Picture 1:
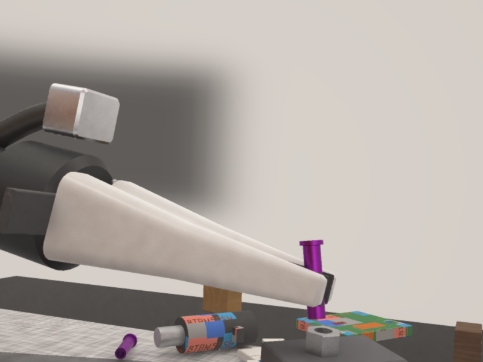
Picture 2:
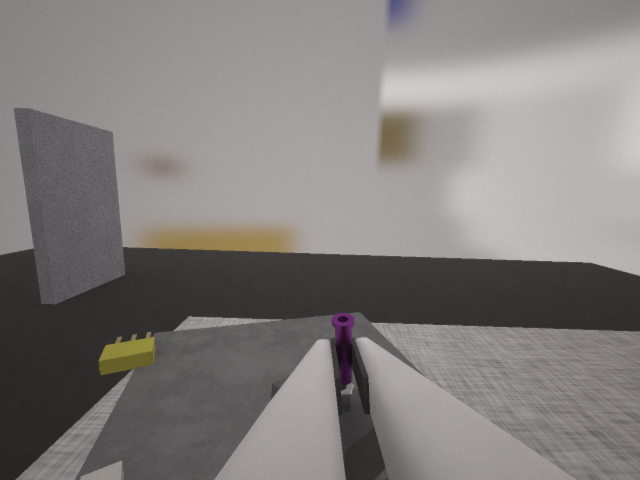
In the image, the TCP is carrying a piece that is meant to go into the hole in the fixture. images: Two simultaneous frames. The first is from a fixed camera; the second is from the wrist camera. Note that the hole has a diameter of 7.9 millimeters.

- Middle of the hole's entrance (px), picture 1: x=323, y=330
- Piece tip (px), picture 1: x=316, y=318
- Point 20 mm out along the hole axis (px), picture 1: x=326, y=284
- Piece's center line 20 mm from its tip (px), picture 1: x=313, y=270
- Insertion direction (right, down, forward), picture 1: [-0.06, 1.00, 0.05]
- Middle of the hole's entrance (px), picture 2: x=338, y=385
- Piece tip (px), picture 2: x=344, y=378
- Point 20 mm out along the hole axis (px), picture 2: x=342, y=347
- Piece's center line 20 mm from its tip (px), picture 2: x=343, y=343
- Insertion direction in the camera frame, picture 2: [-0.09, 0.99, 0.12]
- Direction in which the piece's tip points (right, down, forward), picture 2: [0.04, 0.95, 0.29]
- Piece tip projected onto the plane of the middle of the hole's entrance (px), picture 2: x=343, y=389
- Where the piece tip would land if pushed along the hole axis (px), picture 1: x=315, y=330
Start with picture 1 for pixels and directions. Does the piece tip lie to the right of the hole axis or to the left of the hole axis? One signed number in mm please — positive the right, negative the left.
-3.1
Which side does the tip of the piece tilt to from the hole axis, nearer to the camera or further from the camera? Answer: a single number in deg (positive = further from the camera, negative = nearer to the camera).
-10
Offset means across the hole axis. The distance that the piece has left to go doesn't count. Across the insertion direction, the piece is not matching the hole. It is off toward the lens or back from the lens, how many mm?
Toward the lens, 1.3 mm.
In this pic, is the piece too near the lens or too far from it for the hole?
Too near
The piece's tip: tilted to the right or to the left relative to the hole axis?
Right
